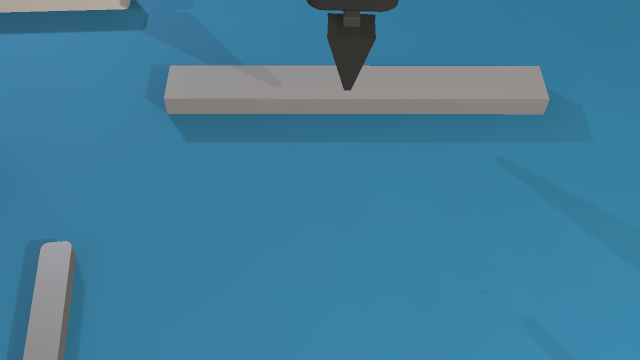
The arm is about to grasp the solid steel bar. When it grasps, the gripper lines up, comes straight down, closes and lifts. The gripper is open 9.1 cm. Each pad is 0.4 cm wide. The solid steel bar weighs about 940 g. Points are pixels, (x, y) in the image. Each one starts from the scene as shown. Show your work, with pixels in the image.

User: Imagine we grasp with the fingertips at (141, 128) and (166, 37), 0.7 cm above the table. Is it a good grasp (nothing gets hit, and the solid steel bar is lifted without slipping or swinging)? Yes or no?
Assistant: Way in: clear.
Between the pads: nothing. They close 0.8 cm to the side of it.
Answer: No

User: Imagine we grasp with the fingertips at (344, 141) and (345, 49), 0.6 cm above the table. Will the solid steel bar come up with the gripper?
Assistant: Way in: clear.
The fingers overlap it by 0.9 cm from their tips.
Width at the pads: 3.2 cm
Once gripped, the pads press on it head-on.
Weight: about 940 g
Center of mass: (355, 89), 0.8 cm horizontally from the middle of where it's gripped
The pads can hold that.
Answer: Yes.

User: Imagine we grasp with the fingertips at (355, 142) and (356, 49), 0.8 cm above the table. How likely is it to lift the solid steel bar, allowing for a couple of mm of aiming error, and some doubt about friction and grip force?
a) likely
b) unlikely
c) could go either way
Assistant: Way in: clear.
The fingers overlap it by 0.6 cm from their tips.
Width at the pads: 3.2 cm
Once gripped, the pads press on it head-on.
Weight: about 940 g
Center of mass: (355, 89), 0.1 cm horizontally from the middle of where it's gripped
The pads can hold that.
Answer: a

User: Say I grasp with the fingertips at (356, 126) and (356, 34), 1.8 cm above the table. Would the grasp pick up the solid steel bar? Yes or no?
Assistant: Way in: clear.
Between the pads: nothing. They close 0.3 cm short of it.
Answer: No

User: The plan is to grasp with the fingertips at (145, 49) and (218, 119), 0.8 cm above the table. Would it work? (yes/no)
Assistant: Way in: clear.
The fingers overlap it by 0.6 cm from their tips.
They meet a corner or a slope.
That's too steep for friction to hold.
Answer: no
